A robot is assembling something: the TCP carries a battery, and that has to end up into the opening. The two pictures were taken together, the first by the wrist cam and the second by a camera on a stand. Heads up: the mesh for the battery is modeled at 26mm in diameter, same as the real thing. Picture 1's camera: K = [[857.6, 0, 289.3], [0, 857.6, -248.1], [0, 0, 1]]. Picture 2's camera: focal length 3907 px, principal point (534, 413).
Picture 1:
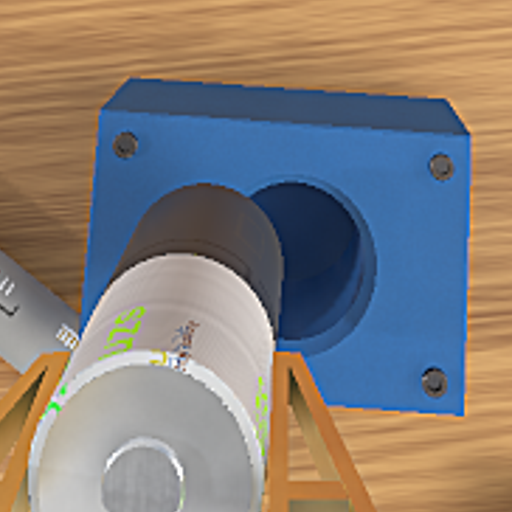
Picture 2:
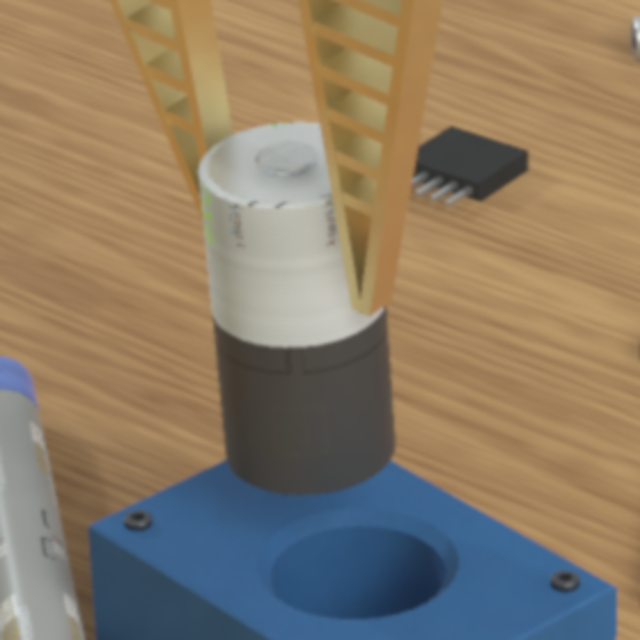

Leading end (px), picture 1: (204, 264)
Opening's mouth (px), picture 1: (291, 264)
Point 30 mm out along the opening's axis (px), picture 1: (288, 354)
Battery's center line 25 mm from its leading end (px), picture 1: (180, 350)
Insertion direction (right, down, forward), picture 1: [0.01, 0.16, 0.99]
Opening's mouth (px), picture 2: (357, 562)
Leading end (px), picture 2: (310, 450)
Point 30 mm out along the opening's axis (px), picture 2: (353, 393)
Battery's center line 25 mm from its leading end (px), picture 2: (299, 309)
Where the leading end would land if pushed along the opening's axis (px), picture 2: (313, 516)
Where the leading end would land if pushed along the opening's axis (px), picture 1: (212, 236)
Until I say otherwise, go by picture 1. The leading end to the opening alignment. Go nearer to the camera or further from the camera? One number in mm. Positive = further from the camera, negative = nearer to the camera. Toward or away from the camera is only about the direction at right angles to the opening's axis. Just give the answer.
3
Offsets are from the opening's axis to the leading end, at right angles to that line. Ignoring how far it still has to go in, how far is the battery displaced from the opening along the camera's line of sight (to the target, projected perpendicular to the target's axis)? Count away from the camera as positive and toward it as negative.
-3 mm
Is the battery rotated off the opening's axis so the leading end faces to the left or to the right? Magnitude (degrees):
1 degree right
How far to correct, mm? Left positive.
-15 mm
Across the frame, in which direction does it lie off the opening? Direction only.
left
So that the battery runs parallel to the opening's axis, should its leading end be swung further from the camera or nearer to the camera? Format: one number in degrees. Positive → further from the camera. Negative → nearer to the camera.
2
